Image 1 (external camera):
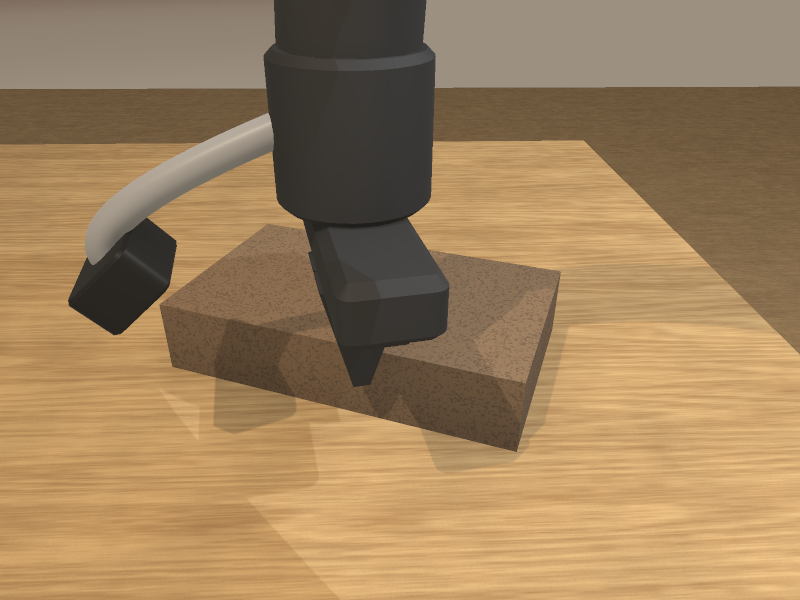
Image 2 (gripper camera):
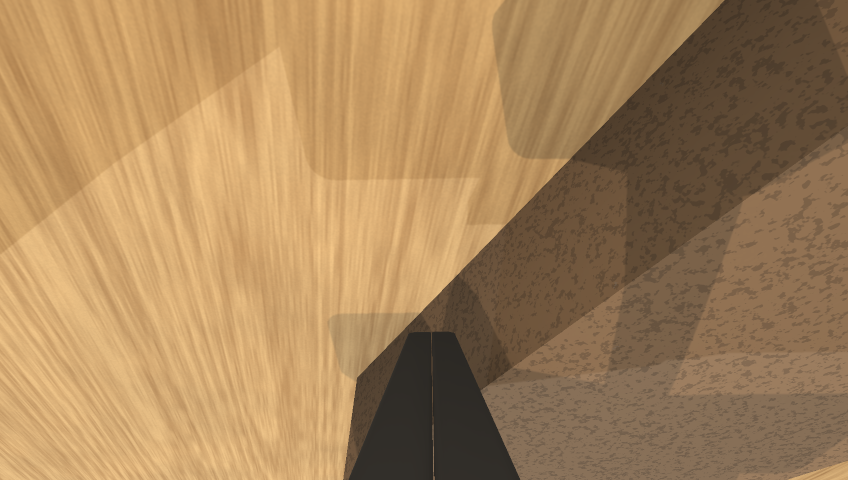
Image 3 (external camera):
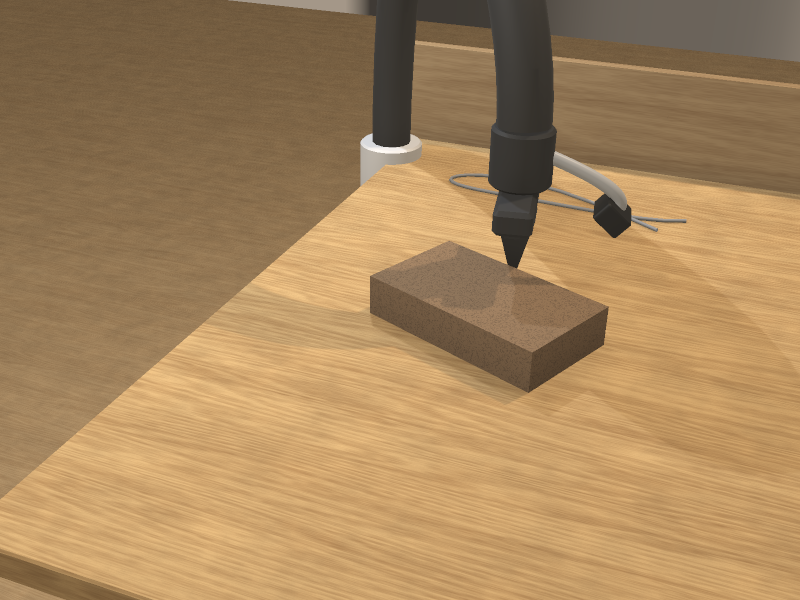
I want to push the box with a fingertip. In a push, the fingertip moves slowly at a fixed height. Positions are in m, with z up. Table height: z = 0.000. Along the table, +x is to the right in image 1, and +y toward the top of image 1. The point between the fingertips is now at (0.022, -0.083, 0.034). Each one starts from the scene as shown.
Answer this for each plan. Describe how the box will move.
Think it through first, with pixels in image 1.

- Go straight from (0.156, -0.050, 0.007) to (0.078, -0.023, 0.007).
Center of mass: (370, 318)
Path: (601, 384) to (459, 355)
The line of the push goes through the center of mass.
That leaves almost no lever to turn it.
Answer: It slides along with almost no turn.

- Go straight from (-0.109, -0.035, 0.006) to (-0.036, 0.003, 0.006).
Center of mass: (370, 318)
Path: (142, 368) to (276, 333)
Looking along the push, its line passes 0.034 m left of the center of mass.
Pushing on the left turns it clockwise.
Answer: It slides, and turns clockwise by about 10° (seen from above).

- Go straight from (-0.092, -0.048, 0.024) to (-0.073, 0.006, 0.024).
Center of mass: (370, 318)
Path: (158, 356) to (216, 306)
Looking along the push, its line passes 0.094 m left of the center of mass.
Pushing on the left turns it clockwise.
Answer: It slides, and turns clockwise by about 15° (seen from above).
